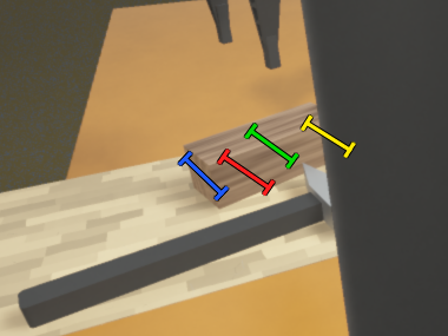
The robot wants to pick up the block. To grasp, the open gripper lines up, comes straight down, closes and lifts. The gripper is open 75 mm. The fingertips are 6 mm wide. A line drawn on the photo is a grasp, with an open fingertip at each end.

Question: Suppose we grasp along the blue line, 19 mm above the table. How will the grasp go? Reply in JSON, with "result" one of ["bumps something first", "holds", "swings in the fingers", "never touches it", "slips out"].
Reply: {"result": "holds"}
